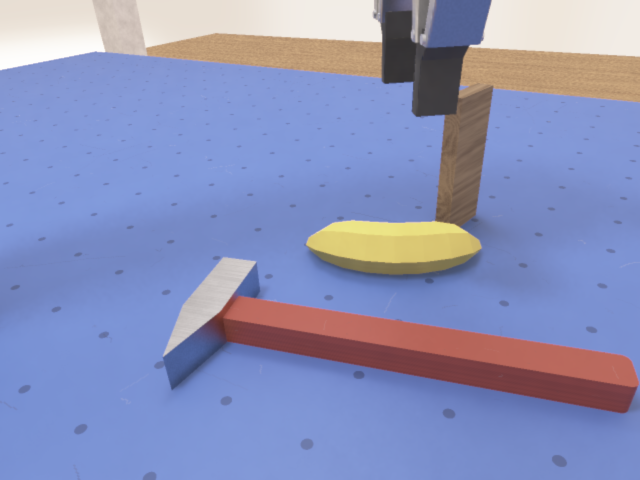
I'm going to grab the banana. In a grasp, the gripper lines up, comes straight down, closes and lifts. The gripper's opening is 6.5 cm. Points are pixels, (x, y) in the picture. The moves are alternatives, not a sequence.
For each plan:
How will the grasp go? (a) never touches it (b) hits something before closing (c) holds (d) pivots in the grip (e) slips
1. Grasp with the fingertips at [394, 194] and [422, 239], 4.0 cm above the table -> a
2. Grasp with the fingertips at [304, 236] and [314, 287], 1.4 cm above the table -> b
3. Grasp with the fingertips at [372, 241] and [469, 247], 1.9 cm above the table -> b
